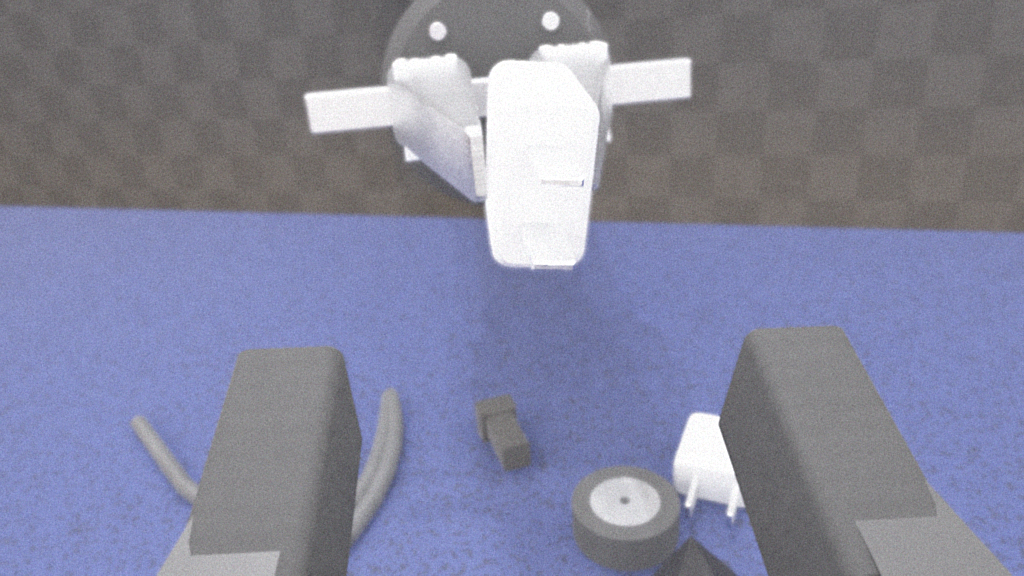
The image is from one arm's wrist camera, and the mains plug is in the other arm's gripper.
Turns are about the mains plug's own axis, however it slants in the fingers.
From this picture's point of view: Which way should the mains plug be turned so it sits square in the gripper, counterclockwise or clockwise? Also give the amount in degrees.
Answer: 8° counterclockwise
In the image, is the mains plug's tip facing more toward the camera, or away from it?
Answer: Toward
